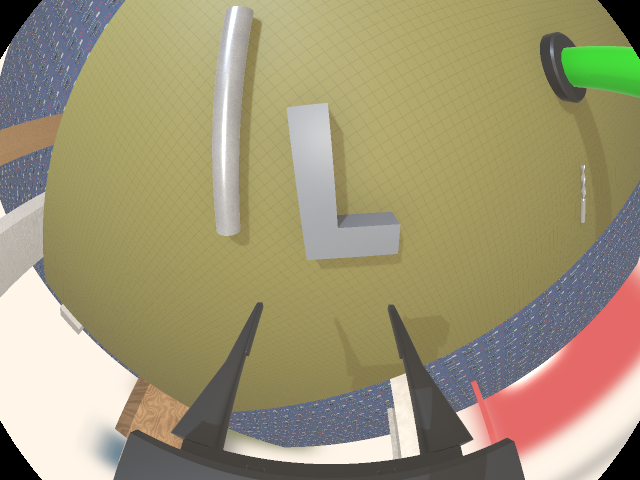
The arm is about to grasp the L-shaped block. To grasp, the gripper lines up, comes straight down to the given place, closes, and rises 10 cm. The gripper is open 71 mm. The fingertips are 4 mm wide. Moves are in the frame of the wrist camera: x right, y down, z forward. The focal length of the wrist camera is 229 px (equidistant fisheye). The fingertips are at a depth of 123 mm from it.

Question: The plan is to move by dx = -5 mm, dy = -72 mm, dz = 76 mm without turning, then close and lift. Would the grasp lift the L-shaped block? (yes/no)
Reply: yes

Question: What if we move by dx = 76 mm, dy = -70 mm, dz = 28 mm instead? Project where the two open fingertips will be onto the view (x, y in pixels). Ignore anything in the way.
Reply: [382, 192] and [467, 198]

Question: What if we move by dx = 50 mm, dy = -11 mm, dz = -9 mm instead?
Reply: [354, 290] and [470, 285]
